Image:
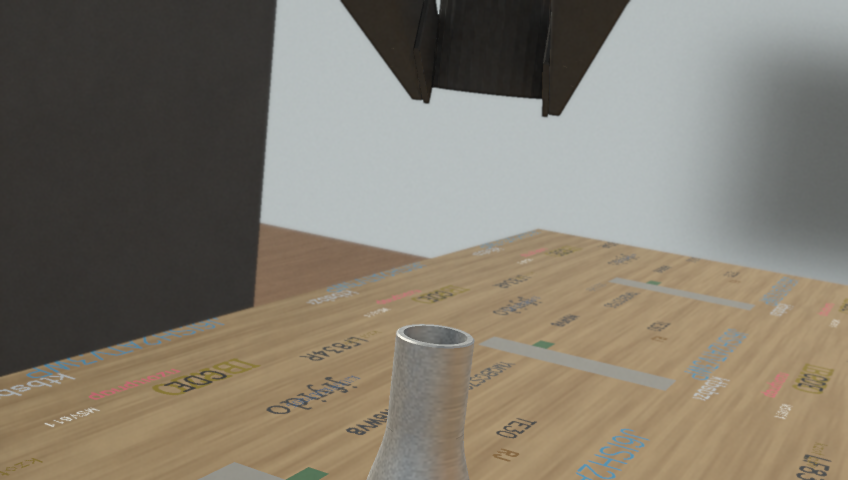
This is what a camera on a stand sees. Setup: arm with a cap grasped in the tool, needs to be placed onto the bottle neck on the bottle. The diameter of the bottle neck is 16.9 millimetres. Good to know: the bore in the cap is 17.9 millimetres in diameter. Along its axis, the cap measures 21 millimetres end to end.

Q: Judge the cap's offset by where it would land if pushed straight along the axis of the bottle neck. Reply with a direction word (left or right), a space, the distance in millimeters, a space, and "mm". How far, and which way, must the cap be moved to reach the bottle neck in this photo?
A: left 5.3 mm

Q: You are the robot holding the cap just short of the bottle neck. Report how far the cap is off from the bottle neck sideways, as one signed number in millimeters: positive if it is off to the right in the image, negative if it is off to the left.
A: +5.3 mm

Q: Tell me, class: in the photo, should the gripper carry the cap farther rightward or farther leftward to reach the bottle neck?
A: It should carry it farther leftward.
